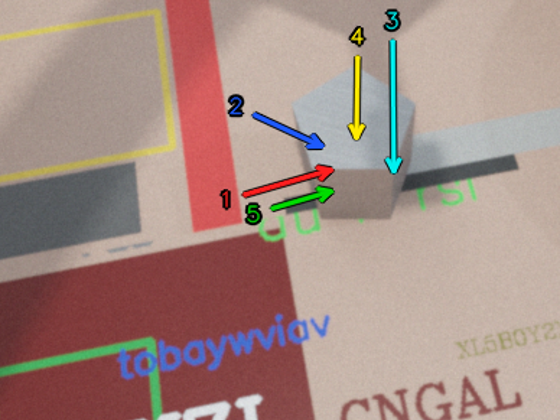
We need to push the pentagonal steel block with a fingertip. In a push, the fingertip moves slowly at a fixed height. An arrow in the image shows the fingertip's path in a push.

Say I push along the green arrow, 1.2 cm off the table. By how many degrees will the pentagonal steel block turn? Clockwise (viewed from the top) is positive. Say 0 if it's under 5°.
-23
